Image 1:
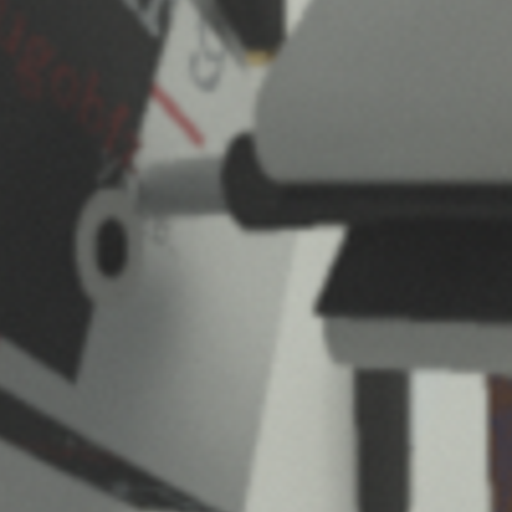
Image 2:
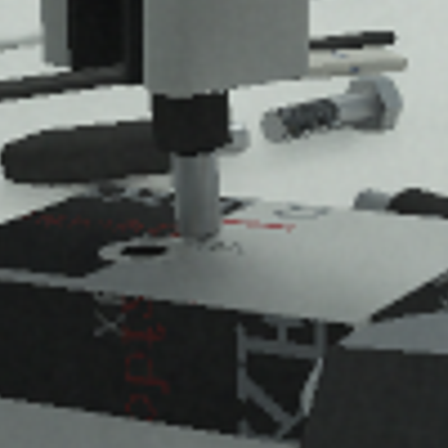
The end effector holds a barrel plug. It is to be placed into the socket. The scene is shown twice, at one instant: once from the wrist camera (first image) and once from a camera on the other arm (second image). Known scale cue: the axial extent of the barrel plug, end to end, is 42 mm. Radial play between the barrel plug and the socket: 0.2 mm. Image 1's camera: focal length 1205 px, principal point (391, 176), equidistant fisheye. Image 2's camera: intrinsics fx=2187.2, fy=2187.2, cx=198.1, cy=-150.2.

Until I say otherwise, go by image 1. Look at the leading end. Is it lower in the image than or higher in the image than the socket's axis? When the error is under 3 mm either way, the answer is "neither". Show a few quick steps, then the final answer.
Leading end at (149, 191), socket at (111, 248)
Gap along the axis ≈ 0.3 mm
Pushed straight in, it lands at (146, 191)
Its miss has a component of 56.0 px toward the top of the picture
Scale that way ≈ 10.71 px/mm
Offset = 56.0 / 10.71 = 5.2 mm
Final answer: Higher
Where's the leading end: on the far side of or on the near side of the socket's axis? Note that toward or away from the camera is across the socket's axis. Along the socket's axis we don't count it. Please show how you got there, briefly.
Image 1: leading end at (149, 191), socket at (111, 248)
Image 2: leading end at (200, 237), socket at (144, 251)
Let g be the gap along the axis, d the offset away from image 1's camera, and s the offset downward in image 1
s ≈ -5.2 mm
In image 1 it looks 3.7 mm out along the axis: 0.83 g + 0.56 d + 0.02 s = 3.7
In image 2 it looks 6.7 mm across the axis (right is positive): 1.0 d - 0.09 s = 6.7
Solving: g = 0.4 mm, d = 6.2 mm
Final answer: Far side
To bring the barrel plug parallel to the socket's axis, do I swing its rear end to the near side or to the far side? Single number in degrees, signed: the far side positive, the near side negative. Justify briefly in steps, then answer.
Leading end at (149, 191)
10 mm back along its center line: (238, 183)
If it were straight, that would be at (241, 189)
The difference has a component of 2.5 px to the near side
At about 5.08 px/mm, that's 2.5 / 5.08 = 0.5 mm
Its rear end leans asin(0.5 / 10) = 3° that way, so its leading end points to the far side
Final answer: 3
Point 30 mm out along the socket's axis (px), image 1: (422, 247)
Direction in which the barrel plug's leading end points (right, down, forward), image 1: [-0.91, 0.08, 0.40]
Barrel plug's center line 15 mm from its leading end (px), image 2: (190, 112)
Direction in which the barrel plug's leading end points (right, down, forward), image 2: [0.08, 1.00, 0.01]
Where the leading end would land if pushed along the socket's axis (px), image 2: (200, 239)
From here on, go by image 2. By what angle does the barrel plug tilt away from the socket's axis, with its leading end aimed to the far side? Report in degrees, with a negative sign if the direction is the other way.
-3
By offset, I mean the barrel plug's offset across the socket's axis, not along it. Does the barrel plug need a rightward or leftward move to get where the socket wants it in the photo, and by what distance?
Leftward, 6.6 mm
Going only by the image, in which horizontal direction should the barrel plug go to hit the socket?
Leftward
